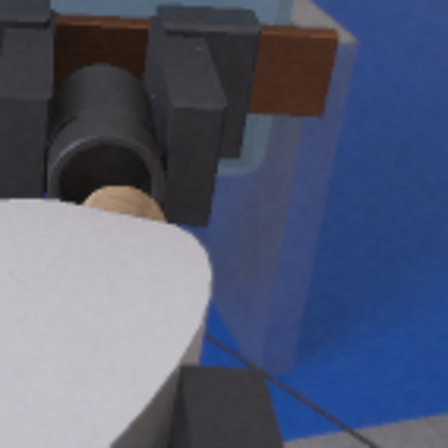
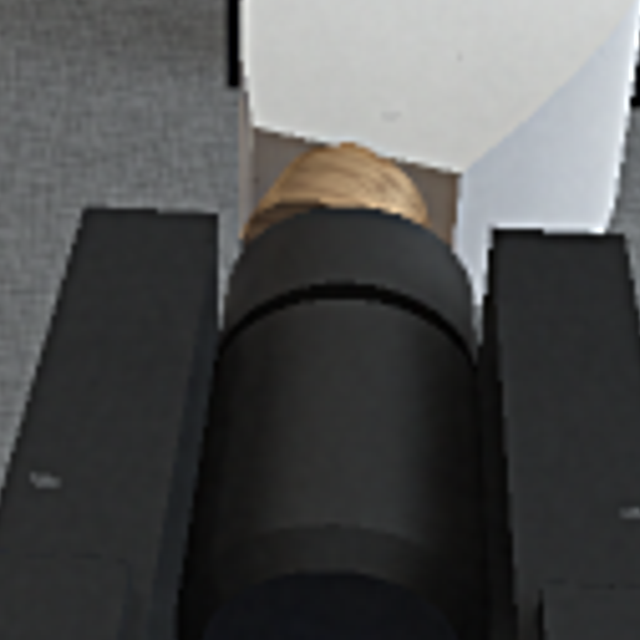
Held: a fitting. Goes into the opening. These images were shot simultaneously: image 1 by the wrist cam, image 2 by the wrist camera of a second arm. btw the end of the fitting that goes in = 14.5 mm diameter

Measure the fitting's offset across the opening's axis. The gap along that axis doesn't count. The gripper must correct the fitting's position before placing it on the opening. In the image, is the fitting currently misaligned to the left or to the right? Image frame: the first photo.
To the right
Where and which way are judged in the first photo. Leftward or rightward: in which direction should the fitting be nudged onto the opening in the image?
Leftward
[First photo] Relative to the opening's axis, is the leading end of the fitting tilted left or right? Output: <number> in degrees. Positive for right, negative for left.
17.8
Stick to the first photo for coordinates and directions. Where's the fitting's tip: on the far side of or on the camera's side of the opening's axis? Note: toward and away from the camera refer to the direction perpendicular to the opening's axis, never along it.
Far side
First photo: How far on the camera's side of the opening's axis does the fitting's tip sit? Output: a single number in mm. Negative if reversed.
-2.9
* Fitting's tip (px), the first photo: [123, 223]
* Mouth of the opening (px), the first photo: [105, 189]
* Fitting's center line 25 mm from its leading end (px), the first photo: [78, 308]
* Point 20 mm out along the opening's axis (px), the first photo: [110, 250]
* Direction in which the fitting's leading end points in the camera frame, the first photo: [0.34, -0.52, 0.79]
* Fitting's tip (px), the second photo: [316, 270]
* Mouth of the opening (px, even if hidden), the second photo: [349, 303]
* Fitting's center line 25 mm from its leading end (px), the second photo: [406, 130]
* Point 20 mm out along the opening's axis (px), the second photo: [357, 161]
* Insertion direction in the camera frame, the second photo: [-0.04, 0.53, -0.85]
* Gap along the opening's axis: 7.0 mm
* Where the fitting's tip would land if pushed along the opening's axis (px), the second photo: [312, 324]
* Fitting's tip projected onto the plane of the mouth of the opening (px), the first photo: [121, 203]
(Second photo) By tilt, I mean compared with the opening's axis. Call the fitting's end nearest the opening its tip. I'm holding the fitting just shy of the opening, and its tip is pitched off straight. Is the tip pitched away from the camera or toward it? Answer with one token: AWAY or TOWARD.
TOWARD
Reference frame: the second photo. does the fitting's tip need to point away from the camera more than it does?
yes
